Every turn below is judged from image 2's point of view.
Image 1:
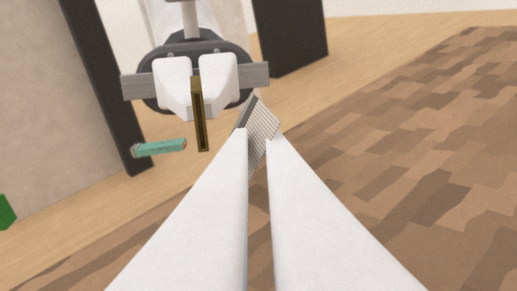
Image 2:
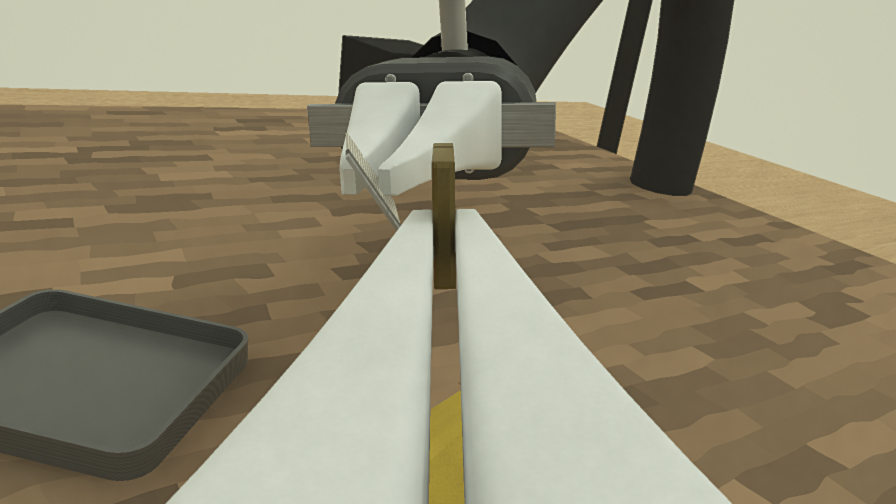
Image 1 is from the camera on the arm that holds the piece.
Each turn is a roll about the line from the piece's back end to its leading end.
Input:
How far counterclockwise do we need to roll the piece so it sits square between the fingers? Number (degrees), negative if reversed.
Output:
-30

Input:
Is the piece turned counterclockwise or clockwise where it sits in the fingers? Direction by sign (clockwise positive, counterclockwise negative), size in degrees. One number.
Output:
-30

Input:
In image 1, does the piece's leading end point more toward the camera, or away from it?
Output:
Away
